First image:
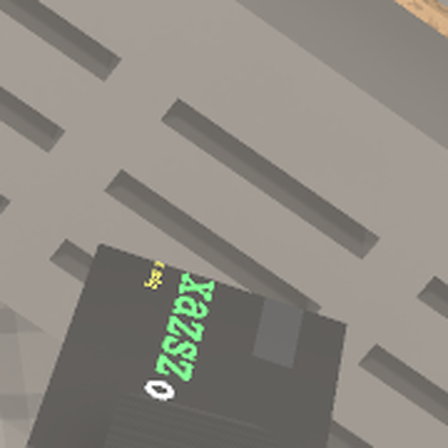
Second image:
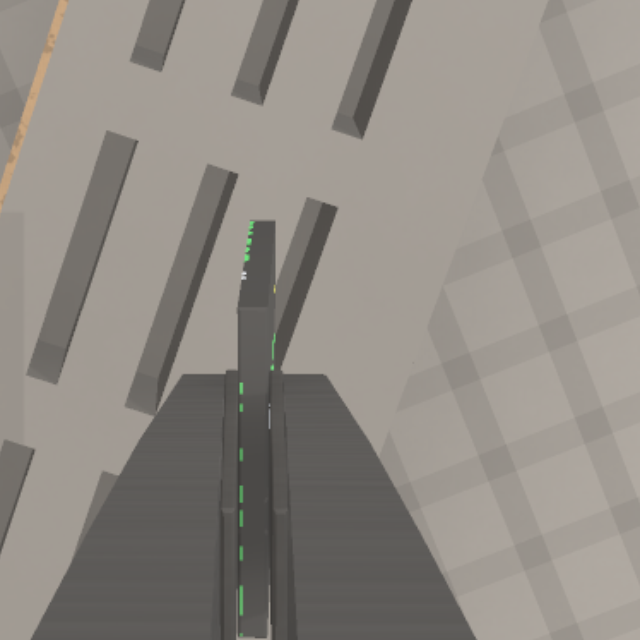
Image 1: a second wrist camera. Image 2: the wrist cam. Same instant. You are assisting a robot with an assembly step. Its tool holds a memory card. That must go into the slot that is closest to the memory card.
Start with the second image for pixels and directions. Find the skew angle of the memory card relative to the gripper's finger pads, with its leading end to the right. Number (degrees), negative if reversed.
1
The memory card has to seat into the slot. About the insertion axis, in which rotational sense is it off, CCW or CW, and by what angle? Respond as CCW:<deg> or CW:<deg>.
CCW:19
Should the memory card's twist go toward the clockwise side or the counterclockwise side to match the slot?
clockwise
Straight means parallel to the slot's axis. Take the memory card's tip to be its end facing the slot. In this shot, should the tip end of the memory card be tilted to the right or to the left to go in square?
It should be tilted to the left.
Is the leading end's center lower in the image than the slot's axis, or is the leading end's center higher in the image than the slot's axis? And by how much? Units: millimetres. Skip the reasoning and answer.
2 mm higher
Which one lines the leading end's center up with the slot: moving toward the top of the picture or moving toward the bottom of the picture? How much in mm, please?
2 mm down
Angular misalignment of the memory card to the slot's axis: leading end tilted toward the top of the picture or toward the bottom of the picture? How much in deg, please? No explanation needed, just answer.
1° down
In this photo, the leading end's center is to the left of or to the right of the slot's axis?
Left
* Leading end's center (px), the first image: (220, 291)
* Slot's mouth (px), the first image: (270, 179)
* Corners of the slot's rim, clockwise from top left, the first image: (178, 97), (380, 238), (362, 260), (160, 120)
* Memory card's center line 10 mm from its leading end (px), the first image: (204, 351)
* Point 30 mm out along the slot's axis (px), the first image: (242, 333)
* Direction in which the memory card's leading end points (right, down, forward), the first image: [0.11, -0.36, 0.93]
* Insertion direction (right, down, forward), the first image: [0.07, -0.32, 0.94]
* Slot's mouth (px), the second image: (279, 324)
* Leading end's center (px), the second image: (262, 358)
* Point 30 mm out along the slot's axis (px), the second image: (292, 420)
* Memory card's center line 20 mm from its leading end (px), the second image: (256, 426)
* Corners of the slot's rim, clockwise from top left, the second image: (307, 196), (338, 207), (252, 448), (221, 438)
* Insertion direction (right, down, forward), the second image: [-0.01, -0.21, 0.98]
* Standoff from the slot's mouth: 20 mm
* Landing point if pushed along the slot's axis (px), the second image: (256, 299)
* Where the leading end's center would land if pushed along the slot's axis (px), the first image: (241, 190)
